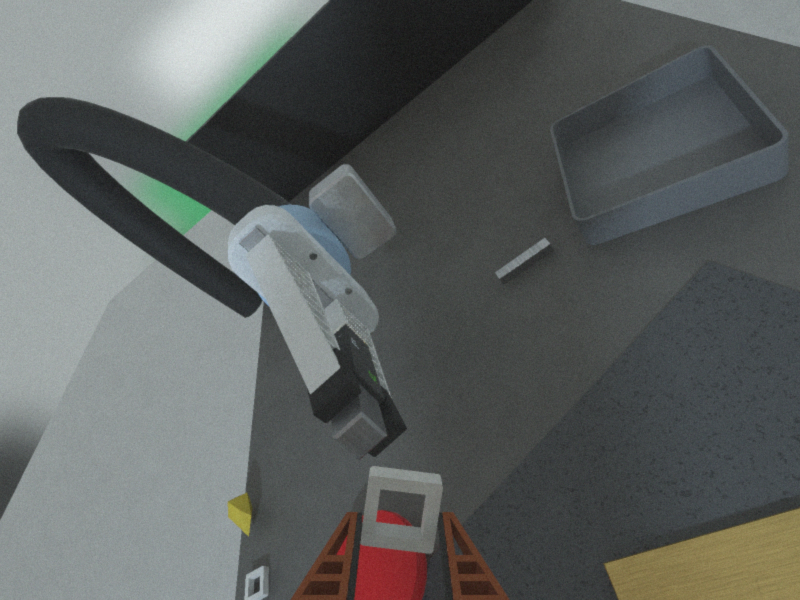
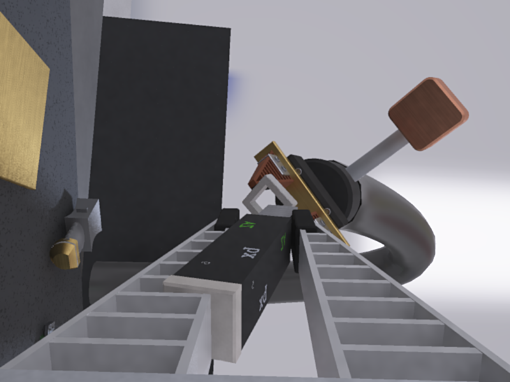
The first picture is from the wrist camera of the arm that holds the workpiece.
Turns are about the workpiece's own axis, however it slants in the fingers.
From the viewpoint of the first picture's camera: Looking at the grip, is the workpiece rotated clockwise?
Yes
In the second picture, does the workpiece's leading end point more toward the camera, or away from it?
Toward
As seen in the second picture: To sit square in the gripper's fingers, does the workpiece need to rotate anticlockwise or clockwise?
Clockwise
